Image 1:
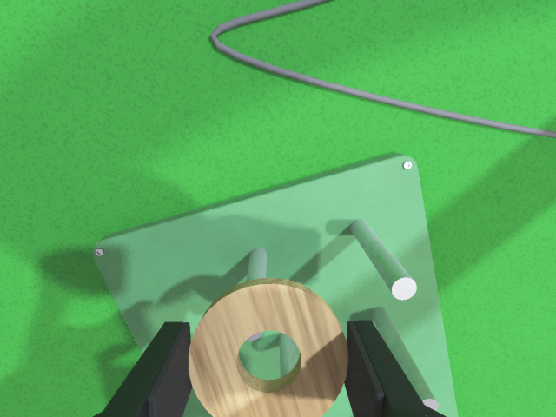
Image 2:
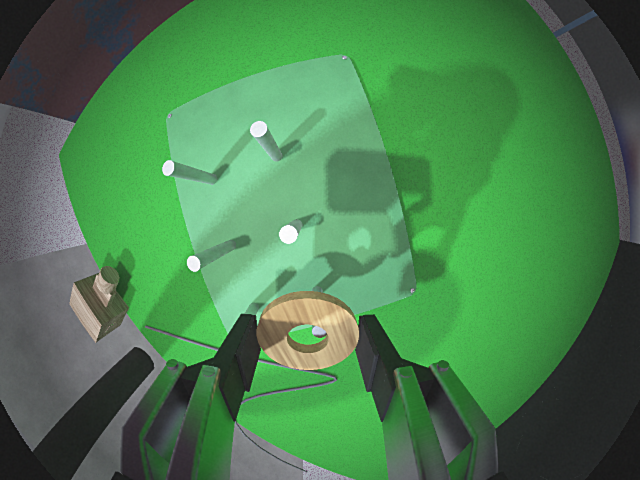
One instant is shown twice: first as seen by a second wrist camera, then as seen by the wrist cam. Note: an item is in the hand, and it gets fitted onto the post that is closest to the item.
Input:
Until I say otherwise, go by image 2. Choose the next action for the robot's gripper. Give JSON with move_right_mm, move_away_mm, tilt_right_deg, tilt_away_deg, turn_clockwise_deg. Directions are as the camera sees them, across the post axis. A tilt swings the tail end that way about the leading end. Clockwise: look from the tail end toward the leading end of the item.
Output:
{"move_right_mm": 6.5, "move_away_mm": 4.1, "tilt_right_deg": 0, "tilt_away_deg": -12, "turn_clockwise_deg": 0}
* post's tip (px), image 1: [250, 330]
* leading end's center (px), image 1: [269, 350]
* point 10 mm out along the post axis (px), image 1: [248, 350]
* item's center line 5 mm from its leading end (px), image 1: [269, 359]
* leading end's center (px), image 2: [307, 331]
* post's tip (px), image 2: [320, 331]
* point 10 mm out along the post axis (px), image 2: [320, 341]
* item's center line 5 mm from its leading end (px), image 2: [307, 337]
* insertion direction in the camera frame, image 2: [-0.04, -0.14, 0.99]
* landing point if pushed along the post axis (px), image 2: [307, 325]
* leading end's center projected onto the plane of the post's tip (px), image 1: [269, 339]
